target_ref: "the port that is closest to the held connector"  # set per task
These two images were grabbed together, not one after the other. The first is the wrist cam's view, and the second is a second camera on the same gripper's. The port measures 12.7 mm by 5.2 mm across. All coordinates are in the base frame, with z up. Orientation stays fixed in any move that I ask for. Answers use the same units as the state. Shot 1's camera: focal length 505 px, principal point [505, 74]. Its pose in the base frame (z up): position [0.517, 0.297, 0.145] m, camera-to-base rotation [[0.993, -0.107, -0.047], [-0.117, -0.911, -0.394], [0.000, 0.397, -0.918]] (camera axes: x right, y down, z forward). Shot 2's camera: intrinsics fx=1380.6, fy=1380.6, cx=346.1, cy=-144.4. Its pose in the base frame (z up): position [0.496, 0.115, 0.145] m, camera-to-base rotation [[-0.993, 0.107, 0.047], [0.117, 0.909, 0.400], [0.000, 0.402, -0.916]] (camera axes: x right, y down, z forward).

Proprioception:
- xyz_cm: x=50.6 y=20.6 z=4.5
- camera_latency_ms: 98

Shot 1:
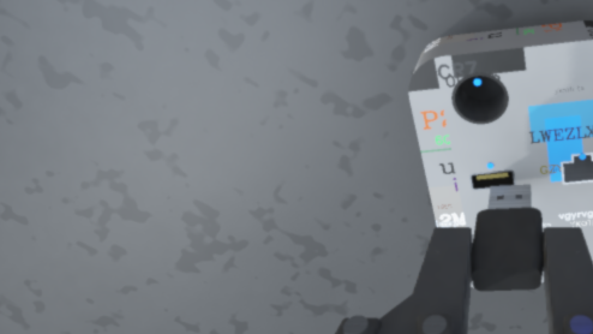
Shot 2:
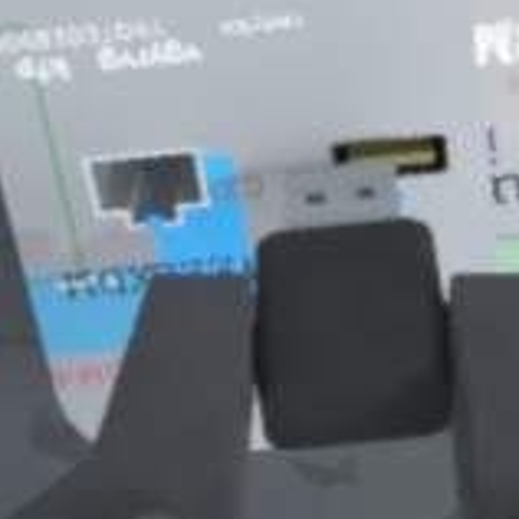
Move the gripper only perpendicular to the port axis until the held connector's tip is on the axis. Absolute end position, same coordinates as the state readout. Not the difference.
x=50.1 y=20.7 z=4.5
